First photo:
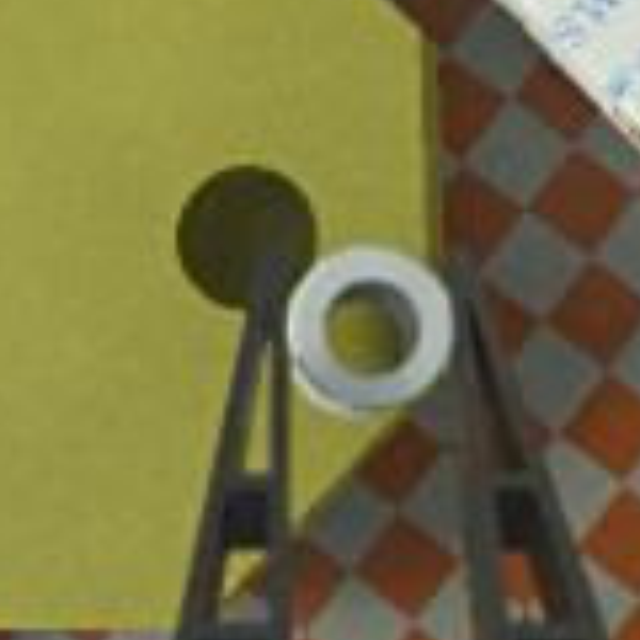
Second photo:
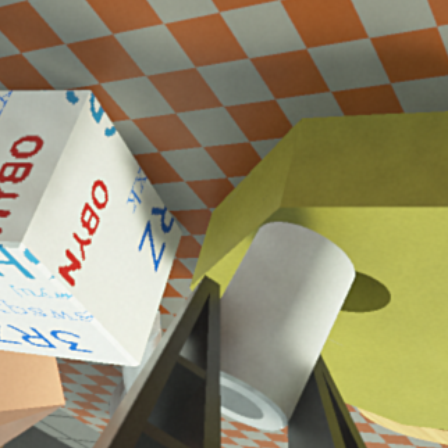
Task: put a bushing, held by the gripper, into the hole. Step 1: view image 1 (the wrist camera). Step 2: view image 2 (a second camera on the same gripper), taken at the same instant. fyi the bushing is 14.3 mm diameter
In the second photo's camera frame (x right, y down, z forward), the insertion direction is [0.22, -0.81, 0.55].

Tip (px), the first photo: [359, 345]
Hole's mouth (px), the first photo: [246, 238]
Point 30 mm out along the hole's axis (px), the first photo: [168, 221]
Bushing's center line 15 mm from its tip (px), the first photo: [367, 333]
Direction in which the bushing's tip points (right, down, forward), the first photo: [0.00, 0.14, 0.99]
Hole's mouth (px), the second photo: [342, 290]
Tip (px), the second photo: [304, 256]
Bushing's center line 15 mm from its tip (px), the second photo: [256, 351]
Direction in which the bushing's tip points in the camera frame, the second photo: [0.43, -0.73, 0.53]
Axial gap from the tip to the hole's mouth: 3.3 mm
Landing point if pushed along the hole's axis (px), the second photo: [309, 235]
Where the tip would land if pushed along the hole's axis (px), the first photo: [364, 344]
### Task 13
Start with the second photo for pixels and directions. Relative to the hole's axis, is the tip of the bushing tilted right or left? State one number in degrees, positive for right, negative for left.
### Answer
13
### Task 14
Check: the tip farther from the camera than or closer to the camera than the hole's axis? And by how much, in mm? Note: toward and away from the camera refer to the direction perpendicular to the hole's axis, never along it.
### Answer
14.9 mm closer
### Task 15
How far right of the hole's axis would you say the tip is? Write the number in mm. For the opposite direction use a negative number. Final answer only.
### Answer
-6.2
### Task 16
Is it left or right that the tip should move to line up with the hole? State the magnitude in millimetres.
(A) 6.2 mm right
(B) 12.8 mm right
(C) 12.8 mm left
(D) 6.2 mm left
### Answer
A
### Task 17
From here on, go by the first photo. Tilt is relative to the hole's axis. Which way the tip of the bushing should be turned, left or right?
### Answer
It should be turned to the right.
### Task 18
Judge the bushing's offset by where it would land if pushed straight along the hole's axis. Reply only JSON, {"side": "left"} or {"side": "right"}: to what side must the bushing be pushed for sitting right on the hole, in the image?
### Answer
{"side": "left"}
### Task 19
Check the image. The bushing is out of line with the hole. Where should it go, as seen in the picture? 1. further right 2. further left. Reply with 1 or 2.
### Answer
2
